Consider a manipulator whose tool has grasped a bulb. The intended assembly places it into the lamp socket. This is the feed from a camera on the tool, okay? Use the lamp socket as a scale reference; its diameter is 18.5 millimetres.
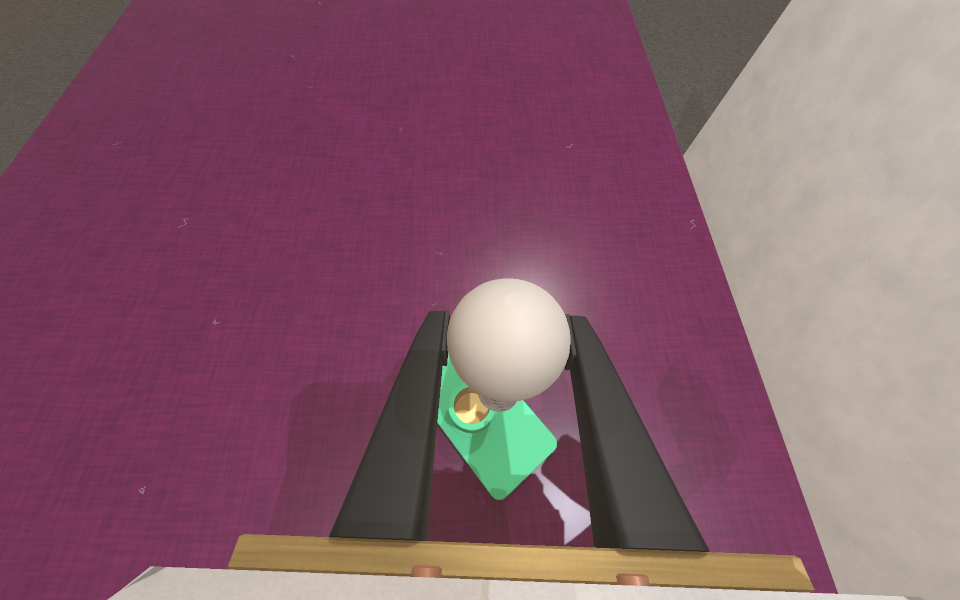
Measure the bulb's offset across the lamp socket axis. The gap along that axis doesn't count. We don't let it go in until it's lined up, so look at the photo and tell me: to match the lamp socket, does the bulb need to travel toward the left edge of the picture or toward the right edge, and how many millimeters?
Toward the left edge, 10 mm
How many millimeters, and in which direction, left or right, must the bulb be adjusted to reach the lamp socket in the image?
10 mm, left
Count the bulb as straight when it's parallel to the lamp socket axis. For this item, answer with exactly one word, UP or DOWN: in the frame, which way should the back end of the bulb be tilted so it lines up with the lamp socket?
DOWN
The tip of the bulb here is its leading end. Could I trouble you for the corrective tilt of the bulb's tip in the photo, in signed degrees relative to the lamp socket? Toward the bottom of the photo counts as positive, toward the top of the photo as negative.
-14°
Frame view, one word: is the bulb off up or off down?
down
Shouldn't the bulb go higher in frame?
Yes
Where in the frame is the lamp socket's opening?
(471, 405)
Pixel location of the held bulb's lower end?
(498, 392)
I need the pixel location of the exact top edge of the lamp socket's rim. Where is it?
(471, 386)
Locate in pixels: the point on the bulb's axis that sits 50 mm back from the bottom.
(511, 318)
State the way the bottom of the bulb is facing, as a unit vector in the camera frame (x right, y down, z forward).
[-0.01, 0.62, 0.78]
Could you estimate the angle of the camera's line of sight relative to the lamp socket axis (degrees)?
9 degrees
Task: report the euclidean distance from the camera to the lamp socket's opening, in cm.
18.0 cm
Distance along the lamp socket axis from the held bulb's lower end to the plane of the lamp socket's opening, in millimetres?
Hard to tell from nearly end-on: about 23 to 42 mm. A look from the side would help.
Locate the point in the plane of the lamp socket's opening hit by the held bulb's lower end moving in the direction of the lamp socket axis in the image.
(492, 407)
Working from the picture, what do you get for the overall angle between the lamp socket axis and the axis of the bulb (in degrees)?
14 degrees
